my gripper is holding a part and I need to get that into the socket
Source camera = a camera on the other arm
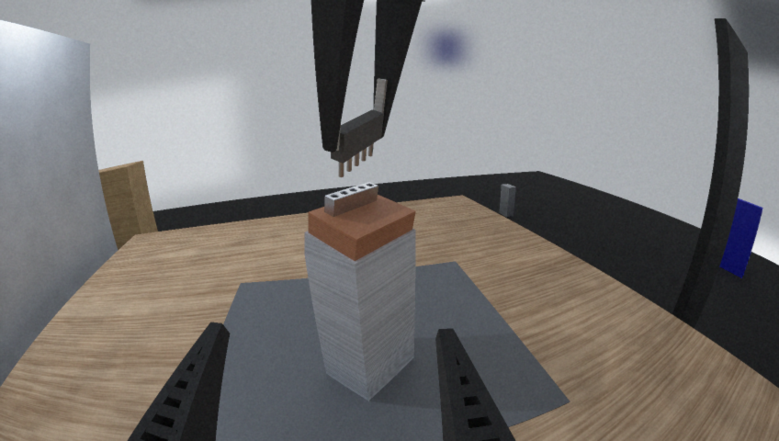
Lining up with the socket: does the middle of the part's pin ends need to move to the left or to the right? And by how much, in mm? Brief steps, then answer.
Leading end at [356, 165], socket at [353, 190]
Gap along the axis ≈ 15.4 mm
Pushed straight in, it lands at [354, 187]
Its miss has a component of 0.8 px to the right
Scale that way ≈ 1.56 px/mm
Offset = 0.8 / 1.56 = 0.5 mm
Answer: Left, 0.5 mm
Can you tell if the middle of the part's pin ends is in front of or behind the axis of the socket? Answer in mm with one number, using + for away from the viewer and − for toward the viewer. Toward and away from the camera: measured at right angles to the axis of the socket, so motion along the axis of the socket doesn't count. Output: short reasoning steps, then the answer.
Leading end at [356, 165], socket at [353, 190]
Gap along the axis ≈ 15.4 mm
Pushed straight in, it lands at [354, 187]
Its miss has a component of 2.3 px away from the viewer
Scale that way ≈ 0.58 px/mm
Offset = 2.3 / 0.58 = 4.0 mm
Answer: 4.0
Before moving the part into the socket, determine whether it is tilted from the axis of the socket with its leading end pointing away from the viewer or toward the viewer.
Away
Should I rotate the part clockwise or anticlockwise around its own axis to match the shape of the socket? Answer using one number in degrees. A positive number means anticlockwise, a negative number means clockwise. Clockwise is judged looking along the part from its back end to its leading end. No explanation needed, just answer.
-10
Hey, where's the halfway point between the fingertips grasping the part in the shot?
[356, 143]
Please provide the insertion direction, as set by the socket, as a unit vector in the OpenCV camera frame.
[-0.13, 0.89, 0.44]
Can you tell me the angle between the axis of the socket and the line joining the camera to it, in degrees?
68 degrees
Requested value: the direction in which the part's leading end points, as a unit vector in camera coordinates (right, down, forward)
[-0.11, 0.76, 0.64]
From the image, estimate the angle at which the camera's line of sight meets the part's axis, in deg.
59 degrees
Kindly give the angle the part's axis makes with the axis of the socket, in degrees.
14 degrees
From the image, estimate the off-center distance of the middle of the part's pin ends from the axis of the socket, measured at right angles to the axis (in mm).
4.0 mm
